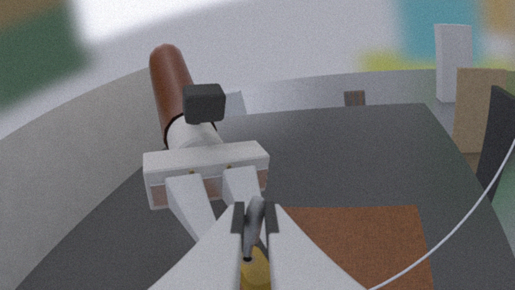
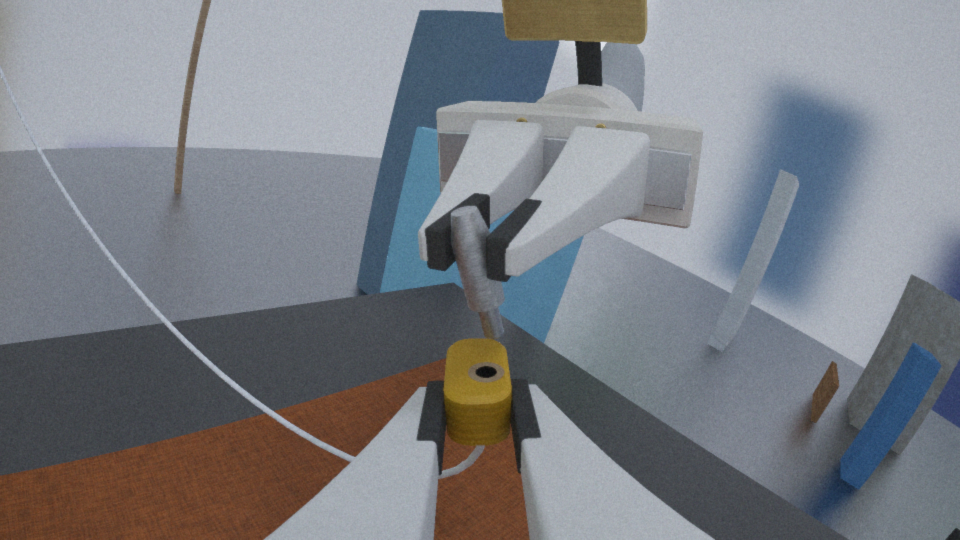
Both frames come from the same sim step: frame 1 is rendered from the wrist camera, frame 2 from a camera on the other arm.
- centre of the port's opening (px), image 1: (247,258)
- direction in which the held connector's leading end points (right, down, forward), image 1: [-0.18, 0.97, 0.16]
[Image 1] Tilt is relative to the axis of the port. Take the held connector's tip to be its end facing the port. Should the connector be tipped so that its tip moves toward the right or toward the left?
Its tip should move toward the right.
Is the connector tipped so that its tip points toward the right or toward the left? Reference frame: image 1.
Its tip points toward the left.
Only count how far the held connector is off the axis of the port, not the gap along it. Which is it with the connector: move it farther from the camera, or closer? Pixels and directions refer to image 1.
Move it farther from the camera, 5.3 mm.
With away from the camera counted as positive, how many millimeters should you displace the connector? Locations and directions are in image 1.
5.3 mm
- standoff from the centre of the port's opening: 0.89 cm
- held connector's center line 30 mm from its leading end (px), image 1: (255,209)
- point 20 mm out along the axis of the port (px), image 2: (485,306)
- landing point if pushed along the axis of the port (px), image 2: (494,362)
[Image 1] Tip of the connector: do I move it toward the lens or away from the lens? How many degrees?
Away from the lens, 10°
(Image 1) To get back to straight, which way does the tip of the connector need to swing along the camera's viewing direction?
Away from the camera
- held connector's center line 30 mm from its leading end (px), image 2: (470,235)
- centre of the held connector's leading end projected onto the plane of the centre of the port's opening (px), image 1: (246,265)
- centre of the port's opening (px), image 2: (486,372)
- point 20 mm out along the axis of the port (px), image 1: (248,235)
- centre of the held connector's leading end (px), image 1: (246,255)
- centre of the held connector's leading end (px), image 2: (494,335)
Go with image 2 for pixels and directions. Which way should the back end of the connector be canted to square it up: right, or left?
It should be canted right.
